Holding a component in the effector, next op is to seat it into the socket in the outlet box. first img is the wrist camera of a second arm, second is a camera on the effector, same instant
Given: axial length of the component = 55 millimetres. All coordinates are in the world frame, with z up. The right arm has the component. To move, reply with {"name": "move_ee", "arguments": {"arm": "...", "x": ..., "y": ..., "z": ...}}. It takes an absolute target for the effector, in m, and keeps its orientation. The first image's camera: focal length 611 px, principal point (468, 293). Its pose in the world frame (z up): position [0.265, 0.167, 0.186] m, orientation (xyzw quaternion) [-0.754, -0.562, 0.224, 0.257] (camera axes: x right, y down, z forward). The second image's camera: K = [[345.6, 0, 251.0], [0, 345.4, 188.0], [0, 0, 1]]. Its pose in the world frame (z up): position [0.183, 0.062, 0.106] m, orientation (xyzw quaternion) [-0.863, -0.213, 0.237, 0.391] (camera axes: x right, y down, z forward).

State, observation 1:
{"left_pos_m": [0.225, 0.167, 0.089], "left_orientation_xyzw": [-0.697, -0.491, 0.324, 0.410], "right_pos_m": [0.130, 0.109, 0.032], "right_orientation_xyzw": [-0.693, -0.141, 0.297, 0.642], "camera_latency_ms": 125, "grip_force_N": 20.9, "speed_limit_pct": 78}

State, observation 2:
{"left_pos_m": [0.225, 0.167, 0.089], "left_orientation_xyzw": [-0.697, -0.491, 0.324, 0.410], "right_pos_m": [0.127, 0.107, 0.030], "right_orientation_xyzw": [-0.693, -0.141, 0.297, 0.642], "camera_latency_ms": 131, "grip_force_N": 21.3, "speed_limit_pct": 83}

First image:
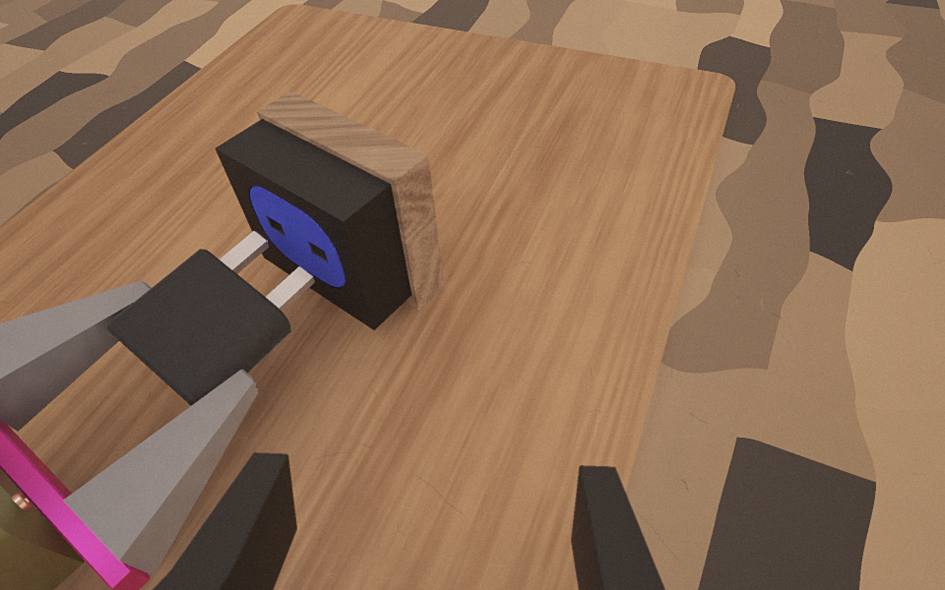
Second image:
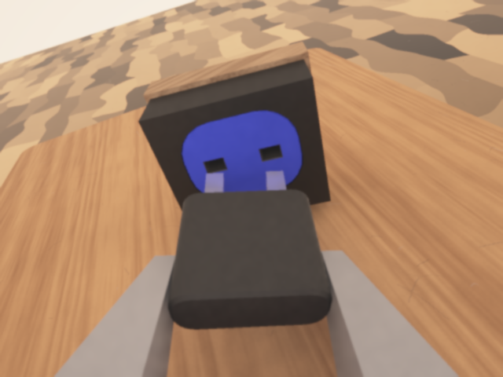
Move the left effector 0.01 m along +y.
{"name": "move_ee", "arguments": {"arm": "left", "x": 0.225, "y": 0.177, "z": 0.089}}

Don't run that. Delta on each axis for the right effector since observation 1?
[-0.003, -0.002, -0.002]

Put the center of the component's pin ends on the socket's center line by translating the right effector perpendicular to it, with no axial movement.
{"name": "move_ee", "arguments": {"arm": "right", "x": 0.127, "y": 0.107, "z": 0.033}}

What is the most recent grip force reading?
21.3 N
